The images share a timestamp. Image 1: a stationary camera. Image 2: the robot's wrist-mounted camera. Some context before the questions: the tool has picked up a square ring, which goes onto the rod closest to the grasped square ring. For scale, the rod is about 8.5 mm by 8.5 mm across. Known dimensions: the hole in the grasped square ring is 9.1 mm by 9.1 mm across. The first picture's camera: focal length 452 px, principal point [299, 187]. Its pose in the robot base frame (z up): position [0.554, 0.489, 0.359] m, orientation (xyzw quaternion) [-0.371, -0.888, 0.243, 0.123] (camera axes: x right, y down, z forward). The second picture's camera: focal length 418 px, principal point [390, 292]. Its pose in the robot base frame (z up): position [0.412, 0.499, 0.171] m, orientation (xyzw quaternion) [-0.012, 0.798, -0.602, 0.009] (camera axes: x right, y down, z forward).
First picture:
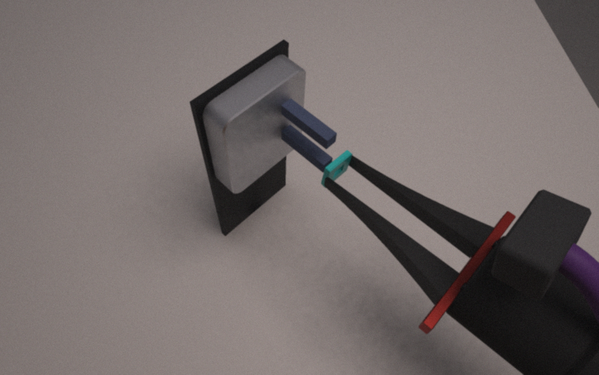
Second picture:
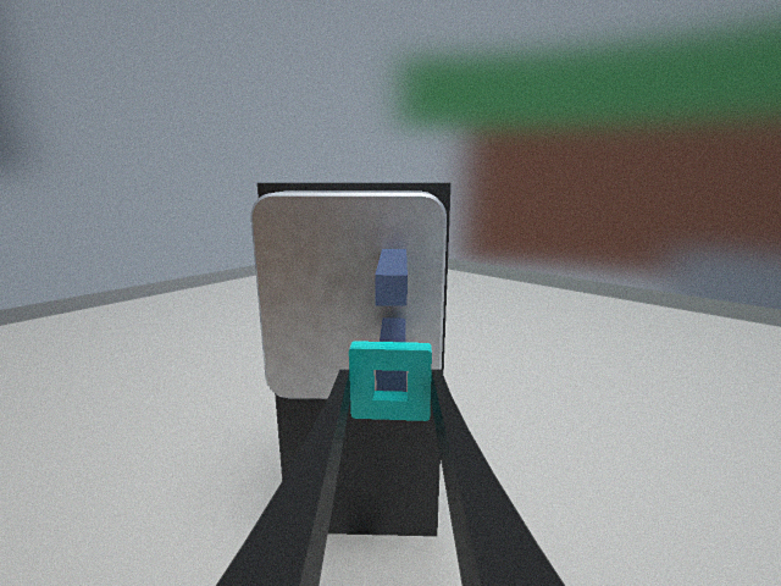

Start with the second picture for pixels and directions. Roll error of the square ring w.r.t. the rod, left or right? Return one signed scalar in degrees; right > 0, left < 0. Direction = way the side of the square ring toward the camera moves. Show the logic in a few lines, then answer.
Across its leading end, its midline runs from [352, 375] to [430, 377]
Matched to the rod, that would run from [352, 375] to [430, 377]
So it's rolled about 0°
So: 0

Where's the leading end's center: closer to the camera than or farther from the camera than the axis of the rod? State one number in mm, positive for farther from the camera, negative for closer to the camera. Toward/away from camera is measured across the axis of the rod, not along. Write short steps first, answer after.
The second picture: leading end at [391, 376], rod at [391, 378]
The first picture: leading end at [333, 166], rod at [327, 165]
Let g be the gap along the axis, d the offset away from the second picture's camera, and s the offset to the right in the second picture
s ≈ 0.0 mm
In the second picture it looks -0.5 mm out along the axis: 0.46 g + 0.89 d = -0.5
In the first picture it looks 3.7 mm out along the axis: 0.95 g + 0.27 d + 0.18 s = 3.7
Solving: g = 4.8 mm, d = -3.0 mm
So: -3.0

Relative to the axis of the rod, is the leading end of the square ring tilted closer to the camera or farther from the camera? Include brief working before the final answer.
If it were straight, the square ring would be seen about 27° from end-on
It's seen about 32° from end-on
Its tail end leans 32 - 27 = 5° farther from the camera, so its leading end points closer to the camera
So: Closer
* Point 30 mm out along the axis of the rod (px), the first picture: [362, 193]
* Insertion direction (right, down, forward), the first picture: [-0.72, -0.61, 0.34]
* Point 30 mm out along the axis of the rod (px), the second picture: [387, 445]
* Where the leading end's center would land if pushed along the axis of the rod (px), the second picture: [391, 368]
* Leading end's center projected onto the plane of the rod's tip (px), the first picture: [328, 162]
